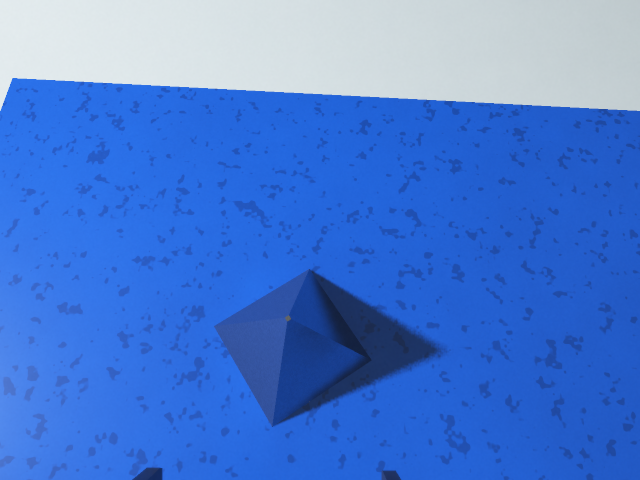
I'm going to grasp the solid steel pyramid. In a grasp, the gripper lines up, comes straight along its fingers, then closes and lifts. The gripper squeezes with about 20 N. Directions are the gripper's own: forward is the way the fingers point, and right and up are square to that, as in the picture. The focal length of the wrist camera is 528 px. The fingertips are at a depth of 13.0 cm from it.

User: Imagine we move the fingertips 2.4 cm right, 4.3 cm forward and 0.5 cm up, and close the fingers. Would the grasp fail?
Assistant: Yes.
